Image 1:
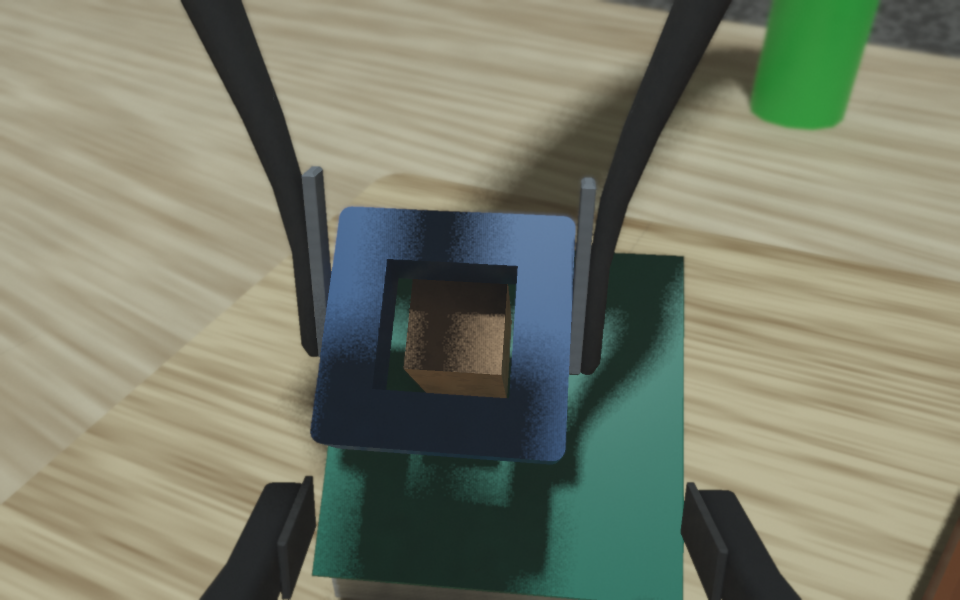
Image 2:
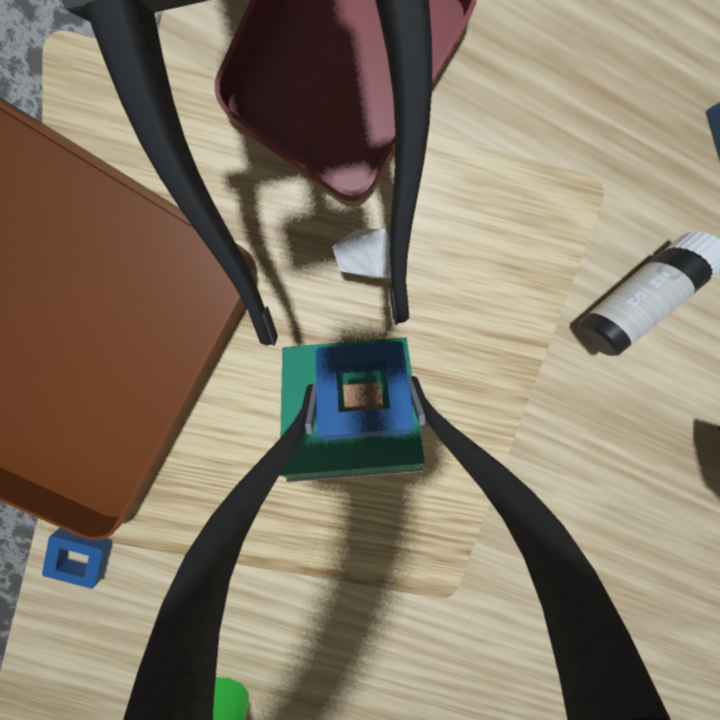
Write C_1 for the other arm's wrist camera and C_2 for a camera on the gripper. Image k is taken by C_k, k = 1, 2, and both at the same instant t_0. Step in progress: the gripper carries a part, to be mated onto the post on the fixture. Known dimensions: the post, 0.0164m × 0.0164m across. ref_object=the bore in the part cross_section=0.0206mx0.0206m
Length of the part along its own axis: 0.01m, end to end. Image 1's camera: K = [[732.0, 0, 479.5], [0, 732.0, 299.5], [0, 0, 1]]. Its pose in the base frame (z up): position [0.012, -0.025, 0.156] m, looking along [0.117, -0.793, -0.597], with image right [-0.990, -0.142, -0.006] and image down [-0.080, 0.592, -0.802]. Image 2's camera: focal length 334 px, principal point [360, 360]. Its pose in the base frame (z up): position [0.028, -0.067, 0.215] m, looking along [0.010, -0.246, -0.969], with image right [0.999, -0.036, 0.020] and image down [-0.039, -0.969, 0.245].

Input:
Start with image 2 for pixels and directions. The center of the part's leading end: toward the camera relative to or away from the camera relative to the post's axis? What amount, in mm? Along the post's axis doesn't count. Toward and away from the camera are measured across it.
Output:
3.2 mm away
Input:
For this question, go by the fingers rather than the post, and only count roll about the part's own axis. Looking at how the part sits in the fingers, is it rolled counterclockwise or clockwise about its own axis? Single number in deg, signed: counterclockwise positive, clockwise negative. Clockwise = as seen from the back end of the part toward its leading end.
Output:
0
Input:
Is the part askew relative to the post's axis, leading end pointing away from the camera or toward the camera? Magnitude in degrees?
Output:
0°
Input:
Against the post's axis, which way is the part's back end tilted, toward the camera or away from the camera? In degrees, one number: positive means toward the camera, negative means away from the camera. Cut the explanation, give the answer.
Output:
0
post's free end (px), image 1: [456, 323]
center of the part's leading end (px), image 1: [453, 340]
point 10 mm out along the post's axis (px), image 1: [449, 309]
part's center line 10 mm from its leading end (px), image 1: [446, 326]
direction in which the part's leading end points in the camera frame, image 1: [0.07, 0.26, 0.96]
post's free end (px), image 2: [363, 401]
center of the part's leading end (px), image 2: [362, 393]
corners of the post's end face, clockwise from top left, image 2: [343, 385], [380, 382], [383, 418], [345, 421]
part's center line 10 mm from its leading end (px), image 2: [362, 386]
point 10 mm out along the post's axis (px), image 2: [362, 394]
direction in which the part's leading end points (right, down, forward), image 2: [0.03, 0.40, 0.91]
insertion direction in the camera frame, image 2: [0.03, 0.40, 0.91]
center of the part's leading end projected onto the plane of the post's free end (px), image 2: [363, 394]
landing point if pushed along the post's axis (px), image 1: [453, 342]
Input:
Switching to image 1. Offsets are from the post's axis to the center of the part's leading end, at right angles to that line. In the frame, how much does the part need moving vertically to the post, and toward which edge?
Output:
3.1 mm, toward the top edge
